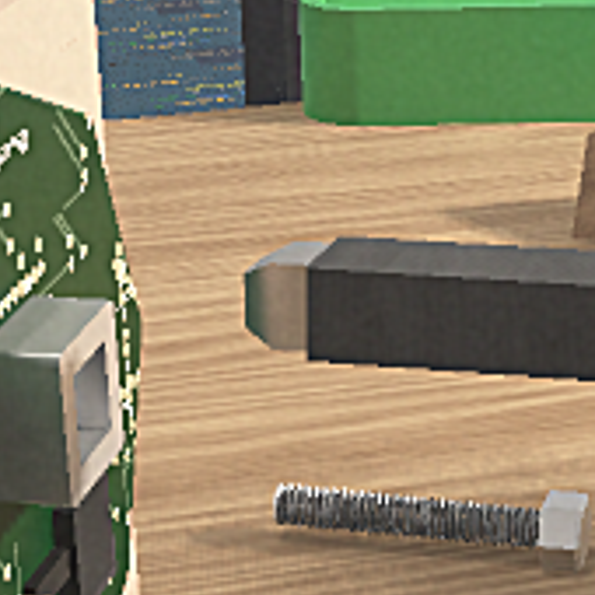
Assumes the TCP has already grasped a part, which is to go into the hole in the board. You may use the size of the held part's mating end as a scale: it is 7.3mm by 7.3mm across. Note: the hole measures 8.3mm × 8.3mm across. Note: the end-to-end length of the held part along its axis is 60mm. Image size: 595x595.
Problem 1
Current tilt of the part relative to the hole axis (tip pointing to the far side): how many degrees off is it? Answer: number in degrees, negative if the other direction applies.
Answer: 1

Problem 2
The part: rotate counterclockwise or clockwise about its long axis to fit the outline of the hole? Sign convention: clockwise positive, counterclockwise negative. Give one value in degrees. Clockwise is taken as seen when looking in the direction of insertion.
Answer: -5

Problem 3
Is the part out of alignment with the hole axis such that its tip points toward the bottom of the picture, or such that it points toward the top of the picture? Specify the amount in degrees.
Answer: 0°

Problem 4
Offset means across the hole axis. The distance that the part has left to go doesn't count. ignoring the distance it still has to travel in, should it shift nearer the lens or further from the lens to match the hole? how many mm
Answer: further from the lens, 4.3 mm

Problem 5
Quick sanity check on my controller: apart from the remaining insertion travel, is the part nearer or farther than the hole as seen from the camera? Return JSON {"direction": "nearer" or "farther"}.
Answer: {"direction": "nearer"}

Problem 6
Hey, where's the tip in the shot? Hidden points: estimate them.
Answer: (252, 293)

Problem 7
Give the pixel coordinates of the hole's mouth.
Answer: (93, 402)

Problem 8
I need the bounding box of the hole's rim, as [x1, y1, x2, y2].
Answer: [73, 339, 111, 466]

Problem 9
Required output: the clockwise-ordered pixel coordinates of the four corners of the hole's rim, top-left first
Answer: (104, 339), (111, 428), (81, 466), (73, 376)

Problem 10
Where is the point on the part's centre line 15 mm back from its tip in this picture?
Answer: (430, 304)

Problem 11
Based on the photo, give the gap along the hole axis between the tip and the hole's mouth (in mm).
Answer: 14.7 mm

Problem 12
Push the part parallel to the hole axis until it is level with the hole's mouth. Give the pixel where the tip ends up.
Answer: (82, 283)

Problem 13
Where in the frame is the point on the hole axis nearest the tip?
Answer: (258, 414)
